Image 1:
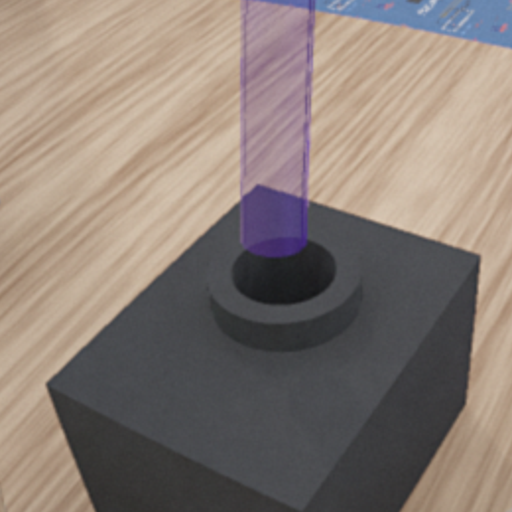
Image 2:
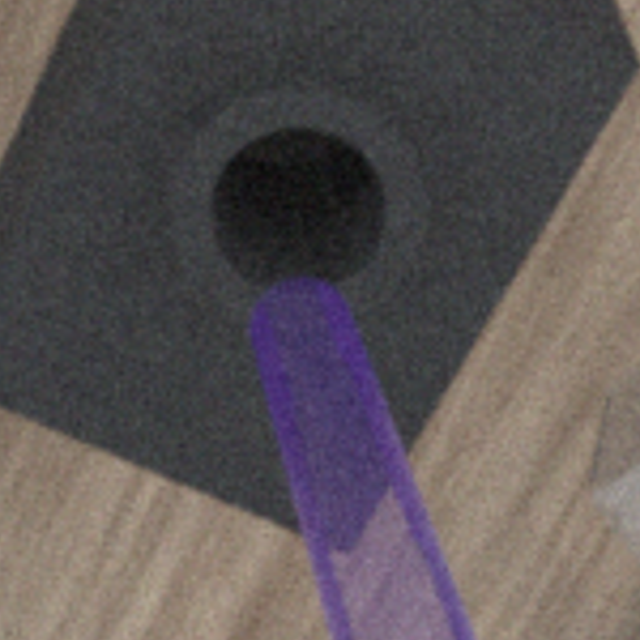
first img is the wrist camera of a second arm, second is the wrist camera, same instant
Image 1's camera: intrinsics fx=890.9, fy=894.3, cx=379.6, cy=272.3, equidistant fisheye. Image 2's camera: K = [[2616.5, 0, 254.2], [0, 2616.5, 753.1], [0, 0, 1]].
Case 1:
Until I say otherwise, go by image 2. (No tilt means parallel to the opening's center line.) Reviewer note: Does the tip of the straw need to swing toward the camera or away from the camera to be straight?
The tip needs to swing 8° toward the camera.

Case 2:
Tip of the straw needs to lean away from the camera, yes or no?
No

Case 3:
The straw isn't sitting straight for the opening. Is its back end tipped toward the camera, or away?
Toward

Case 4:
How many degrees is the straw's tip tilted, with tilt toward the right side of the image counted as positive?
-4°

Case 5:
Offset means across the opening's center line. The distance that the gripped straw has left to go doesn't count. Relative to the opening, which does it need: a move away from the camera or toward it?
toward

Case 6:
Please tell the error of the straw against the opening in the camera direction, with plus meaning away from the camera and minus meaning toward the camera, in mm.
+6.2 mm
